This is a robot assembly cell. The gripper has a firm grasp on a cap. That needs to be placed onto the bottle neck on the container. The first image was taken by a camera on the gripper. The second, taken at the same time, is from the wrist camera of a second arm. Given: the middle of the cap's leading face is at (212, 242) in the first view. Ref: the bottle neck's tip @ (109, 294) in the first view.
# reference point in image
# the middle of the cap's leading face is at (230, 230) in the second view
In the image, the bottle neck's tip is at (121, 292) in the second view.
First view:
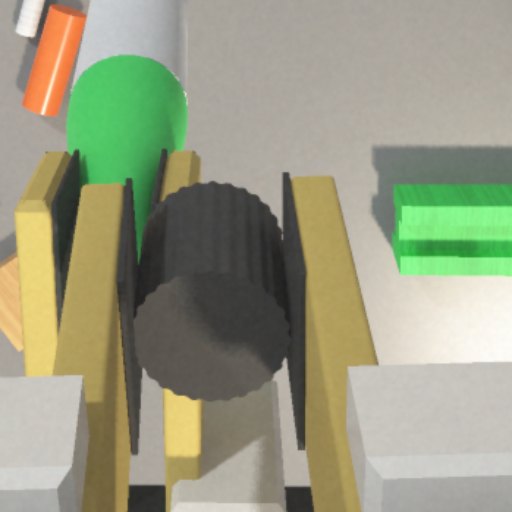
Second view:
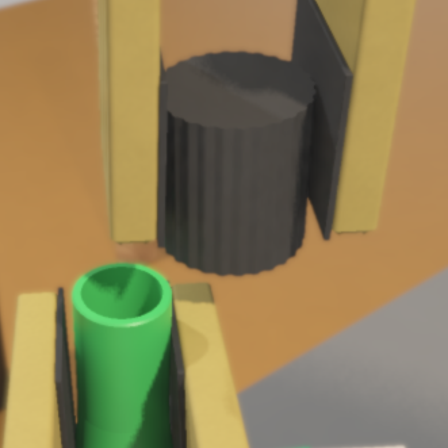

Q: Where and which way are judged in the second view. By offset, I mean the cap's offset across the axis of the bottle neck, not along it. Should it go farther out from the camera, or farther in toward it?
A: Farther in toward the camera, 9 mm.
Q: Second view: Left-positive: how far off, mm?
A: -12 mm
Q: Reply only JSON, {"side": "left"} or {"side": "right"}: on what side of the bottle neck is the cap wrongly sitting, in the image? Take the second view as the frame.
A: {"side": "right"}
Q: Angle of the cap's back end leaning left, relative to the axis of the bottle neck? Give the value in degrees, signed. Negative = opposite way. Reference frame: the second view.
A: 2
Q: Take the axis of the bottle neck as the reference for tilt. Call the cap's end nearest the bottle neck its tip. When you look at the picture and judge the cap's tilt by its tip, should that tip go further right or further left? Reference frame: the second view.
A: The tip should go further left.
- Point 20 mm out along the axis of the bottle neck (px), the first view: (98, 404)
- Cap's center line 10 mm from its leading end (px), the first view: (211, 292)
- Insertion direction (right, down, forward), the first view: [0.01, -0.43, 0.90]
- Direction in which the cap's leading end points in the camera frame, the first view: [0.04, -0.44, 0.90]
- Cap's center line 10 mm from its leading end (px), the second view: (232, 154)
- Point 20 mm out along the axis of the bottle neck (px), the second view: (120, 129)
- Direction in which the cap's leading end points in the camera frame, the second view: [0.06, 0.81, 0.59]
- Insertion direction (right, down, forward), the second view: [0.03, 0.81, 0.59]
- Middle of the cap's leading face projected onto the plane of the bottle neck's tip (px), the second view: (229, 242)
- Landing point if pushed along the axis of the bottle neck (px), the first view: (212, 235)
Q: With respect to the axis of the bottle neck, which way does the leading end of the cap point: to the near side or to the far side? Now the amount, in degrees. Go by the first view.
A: 0°
